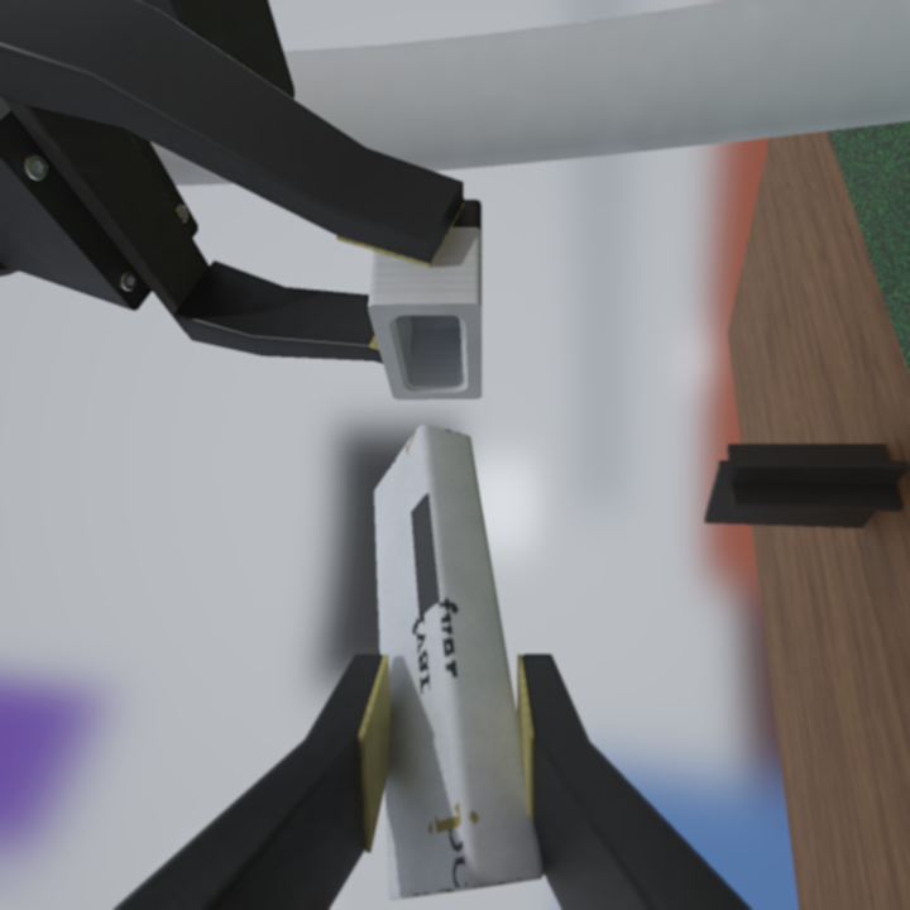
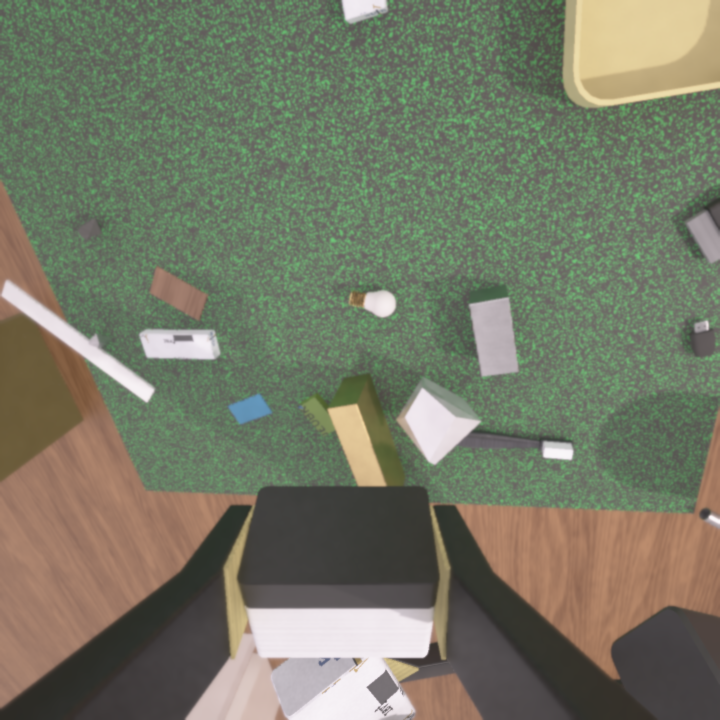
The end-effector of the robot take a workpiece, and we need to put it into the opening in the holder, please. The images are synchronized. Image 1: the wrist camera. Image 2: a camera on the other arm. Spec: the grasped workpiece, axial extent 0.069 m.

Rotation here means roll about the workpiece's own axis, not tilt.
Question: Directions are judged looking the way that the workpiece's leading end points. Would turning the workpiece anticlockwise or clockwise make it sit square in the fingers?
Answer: anticlockwise

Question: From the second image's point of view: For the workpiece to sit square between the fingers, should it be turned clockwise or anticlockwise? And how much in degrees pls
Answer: clockwise, 30°

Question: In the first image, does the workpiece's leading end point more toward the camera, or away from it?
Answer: away

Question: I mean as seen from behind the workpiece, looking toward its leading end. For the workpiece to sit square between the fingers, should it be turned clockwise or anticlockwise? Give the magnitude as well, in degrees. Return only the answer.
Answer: anticlockwise, 30°

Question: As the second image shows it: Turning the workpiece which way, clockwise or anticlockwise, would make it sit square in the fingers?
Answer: clockwise
